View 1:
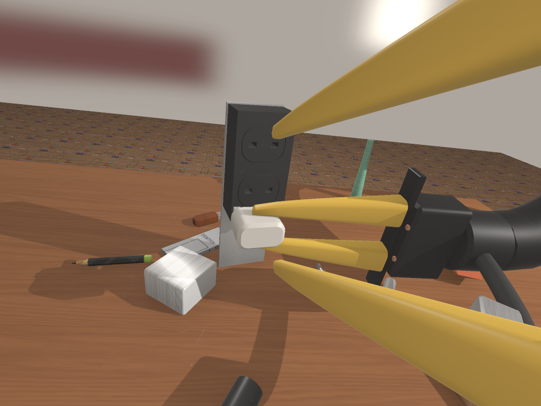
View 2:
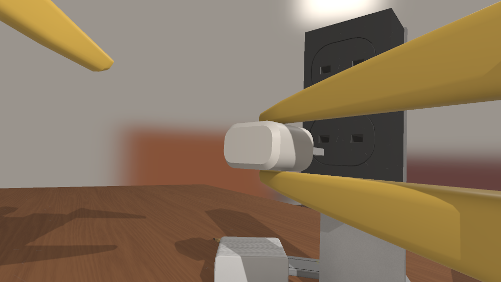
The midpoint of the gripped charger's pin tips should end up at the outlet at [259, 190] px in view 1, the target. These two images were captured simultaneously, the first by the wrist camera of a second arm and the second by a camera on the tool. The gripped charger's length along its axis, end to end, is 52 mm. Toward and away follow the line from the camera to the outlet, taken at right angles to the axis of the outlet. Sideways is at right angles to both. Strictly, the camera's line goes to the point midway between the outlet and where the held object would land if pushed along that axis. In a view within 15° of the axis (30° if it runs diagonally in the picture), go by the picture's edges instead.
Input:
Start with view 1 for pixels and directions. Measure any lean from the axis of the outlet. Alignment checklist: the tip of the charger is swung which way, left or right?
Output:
right
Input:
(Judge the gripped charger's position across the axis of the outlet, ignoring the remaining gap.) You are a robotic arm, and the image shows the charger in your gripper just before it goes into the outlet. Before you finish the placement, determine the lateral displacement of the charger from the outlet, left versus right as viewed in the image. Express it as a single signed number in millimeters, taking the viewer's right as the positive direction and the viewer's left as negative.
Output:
-18.6 mm
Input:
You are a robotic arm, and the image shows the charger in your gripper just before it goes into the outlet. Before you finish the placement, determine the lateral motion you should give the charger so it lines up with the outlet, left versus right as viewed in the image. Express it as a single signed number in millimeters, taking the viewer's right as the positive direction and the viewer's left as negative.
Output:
+18.6 mm
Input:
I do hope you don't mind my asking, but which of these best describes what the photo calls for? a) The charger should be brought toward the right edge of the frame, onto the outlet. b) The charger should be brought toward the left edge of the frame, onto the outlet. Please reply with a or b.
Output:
a
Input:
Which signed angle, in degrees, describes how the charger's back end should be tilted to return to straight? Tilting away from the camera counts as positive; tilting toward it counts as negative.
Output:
+4.3°
